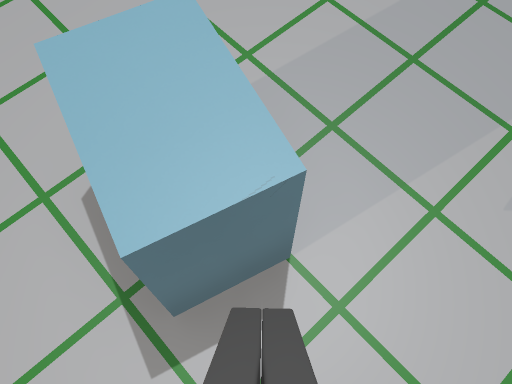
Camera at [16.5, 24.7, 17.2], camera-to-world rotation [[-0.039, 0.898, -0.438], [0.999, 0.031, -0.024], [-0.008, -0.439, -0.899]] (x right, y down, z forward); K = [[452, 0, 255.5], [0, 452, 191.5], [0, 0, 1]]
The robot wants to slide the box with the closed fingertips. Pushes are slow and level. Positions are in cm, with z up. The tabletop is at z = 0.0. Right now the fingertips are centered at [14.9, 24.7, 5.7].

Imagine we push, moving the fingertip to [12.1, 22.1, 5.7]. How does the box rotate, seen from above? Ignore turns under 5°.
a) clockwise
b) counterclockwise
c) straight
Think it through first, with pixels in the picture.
The push goes from [261, 339] to [170, 228].
In the picture, it goes mostly up.
The center of mass is at [180, 166]. Projected to the push's height, it's at [169, 131].
The push's line passes left of the center of mass.
Pushing up, left of the center of mass, turns it clockwise.
Answer: a
